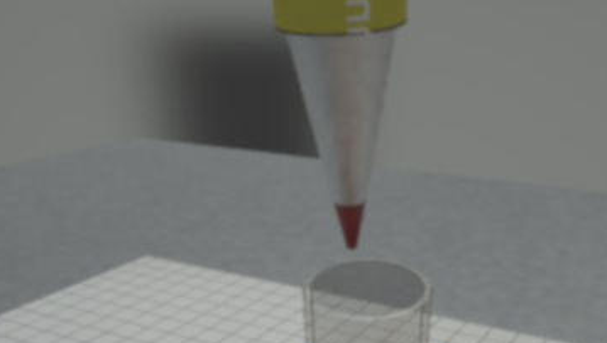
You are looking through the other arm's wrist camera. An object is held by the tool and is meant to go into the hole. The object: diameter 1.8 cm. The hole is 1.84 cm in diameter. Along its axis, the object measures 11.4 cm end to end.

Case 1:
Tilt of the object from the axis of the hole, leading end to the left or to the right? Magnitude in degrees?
2° right

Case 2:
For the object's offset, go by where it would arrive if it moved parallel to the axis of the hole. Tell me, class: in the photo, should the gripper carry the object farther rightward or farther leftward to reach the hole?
It should carry it farther rightward.

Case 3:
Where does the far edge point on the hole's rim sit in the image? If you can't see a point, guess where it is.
[367, 260]

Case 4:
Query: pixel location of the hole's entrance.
[367, 286]

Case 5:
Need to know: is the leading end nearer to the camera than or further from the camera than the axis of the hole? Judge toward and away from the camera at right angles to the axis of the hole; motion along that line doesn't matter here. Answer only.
further

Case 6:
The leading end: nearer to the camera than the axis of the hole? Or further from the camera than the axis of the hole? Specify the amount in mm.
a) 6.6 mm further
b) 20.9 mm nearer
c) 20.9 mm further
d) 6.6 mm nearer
a

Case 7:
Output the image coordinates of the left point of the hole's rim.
[310, 286]

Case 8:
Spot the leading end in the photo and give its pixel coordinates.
[351, 247]

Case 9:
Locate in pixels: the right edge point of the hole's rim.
[424, 286]

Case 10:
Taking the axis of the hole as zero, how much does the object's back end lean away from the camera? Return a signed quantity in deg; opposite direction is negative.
1

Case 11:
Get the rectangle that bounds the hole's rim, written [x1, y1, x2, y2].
[310, 260, 424, 316]
